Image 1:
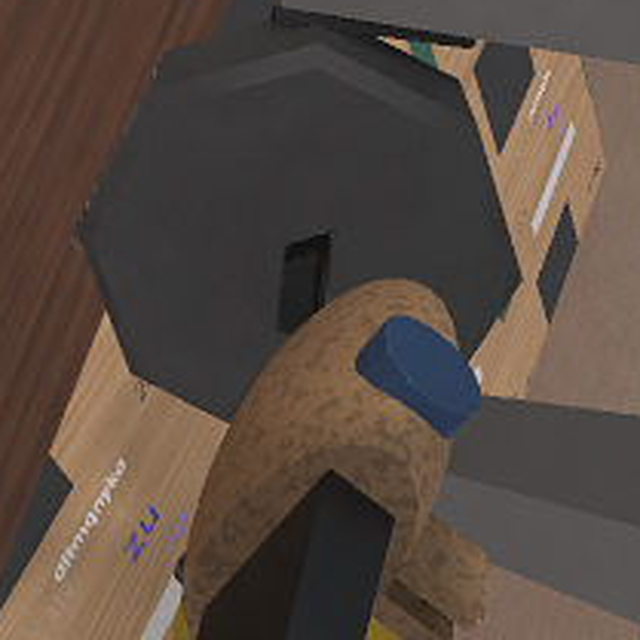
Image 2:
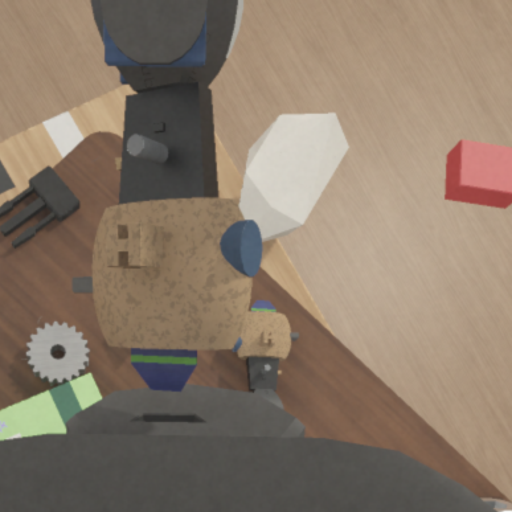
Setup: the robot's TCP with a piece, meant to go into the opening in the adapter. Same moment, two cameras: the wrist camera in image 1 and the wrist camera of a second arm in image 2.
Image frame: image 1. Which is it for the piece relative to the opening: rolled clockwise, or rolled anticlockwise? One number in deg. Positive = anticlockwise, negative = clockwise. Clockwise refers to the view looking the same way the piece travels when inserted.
-29

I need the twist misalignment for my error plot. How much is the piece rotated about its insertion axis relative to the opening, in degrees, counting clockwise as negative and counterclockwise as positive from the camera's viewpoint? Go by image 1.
-29°

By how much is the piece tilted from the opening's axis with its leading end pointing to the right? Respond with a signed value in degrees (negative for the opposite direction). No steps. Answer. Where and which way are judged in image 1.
10

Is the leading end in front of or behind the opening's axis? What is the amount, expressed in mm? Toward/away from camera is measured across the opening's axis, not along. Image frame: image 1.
Behind, 0.6 mm

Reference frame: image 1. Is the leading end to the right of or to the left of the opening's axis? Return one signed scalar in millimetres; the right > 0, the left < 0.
5.2
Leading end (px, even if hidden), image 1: x=355, y=333
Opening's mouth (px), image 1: x=303, y=292
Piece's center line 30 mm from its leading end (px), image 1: x=302, y=538
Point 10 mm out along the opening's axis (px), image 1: x=303, y=343
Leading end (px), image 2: x=168, y=390
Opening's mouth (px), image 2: x=168, y=417
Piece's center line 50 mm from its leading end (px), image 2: x=168, y=96
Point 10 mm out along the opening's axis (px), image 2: x=168, y=369
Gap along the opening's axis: 7.3 mm
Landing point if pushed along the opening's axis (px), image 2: x=168, y=426
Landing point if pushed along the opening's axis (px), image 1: x=352, y=296

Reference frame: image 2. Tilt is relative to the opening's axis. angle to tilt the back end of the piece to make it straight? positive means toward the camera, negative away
+10°

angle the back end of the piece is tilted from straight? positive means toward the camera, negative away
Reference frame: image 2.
-10°
